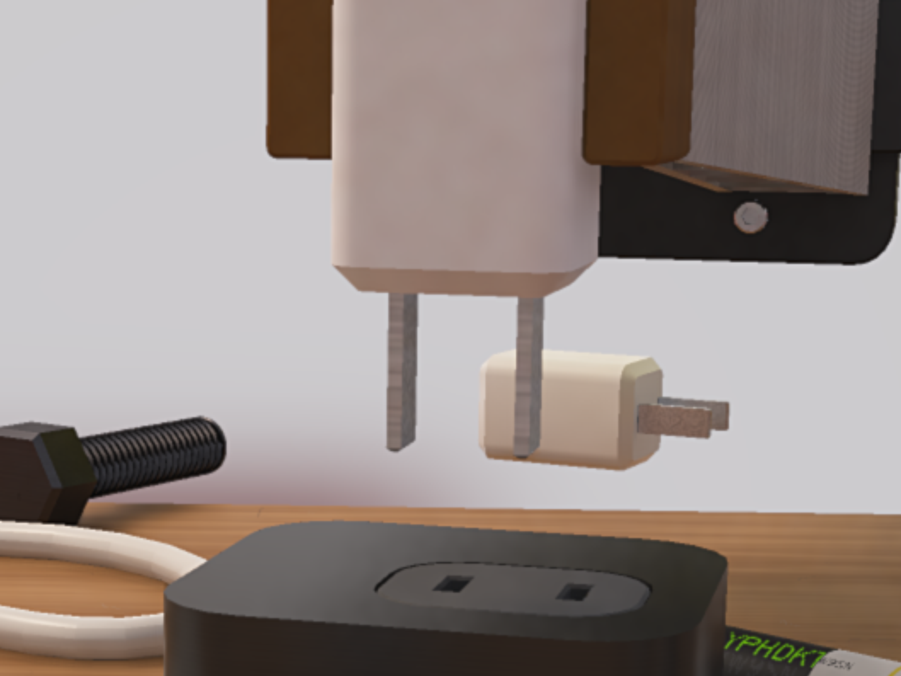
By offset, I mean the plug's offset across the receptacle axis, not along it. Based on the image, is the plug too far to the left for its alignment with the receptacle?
Yes
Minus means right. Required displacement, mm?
-5.4 mm
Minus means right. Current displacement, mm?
5.4 mm
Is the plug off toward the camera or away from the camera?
toward the camera
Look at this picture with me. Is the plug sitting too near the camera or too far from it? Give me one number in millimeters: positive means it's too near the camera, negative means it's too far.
+6.4 mm
